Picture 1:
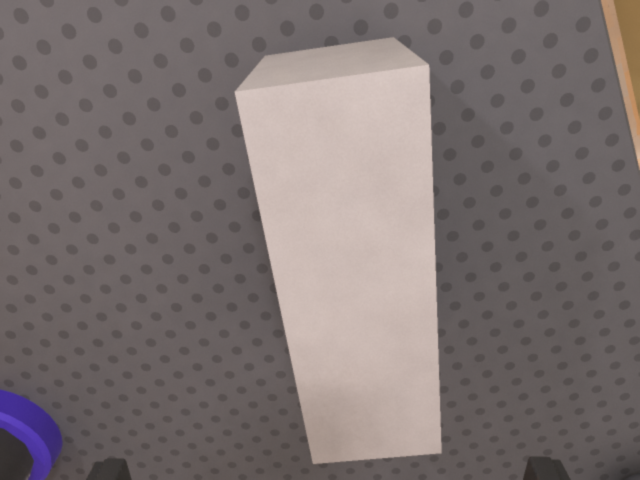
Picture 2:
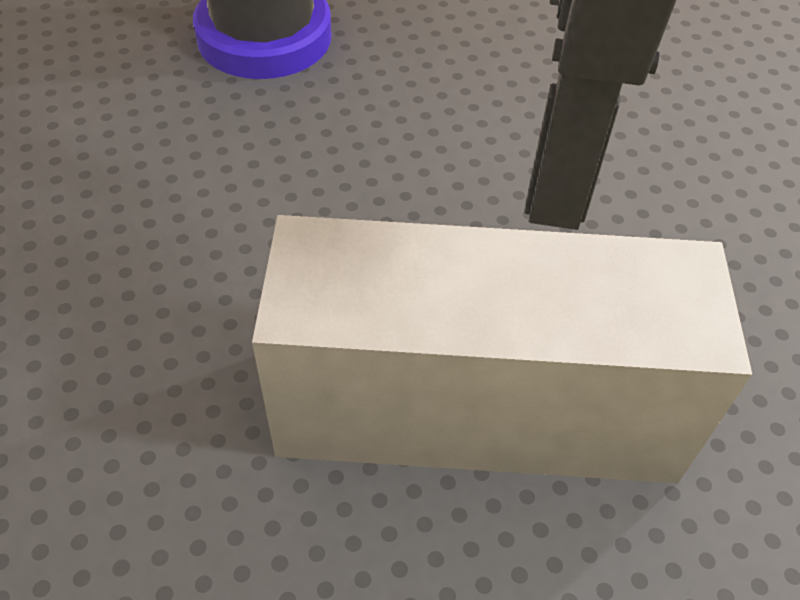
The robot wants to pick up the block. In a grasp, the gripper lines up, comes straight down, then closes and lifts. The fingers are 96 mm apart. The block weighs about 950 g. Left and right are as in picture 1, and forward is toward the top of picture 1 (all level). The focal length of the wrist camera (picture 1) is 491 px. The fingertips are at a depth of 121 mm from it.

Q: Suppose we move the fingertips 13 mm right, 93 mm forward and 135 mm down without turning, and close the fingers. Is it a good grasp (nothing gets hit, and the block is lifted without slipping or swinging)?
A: No.
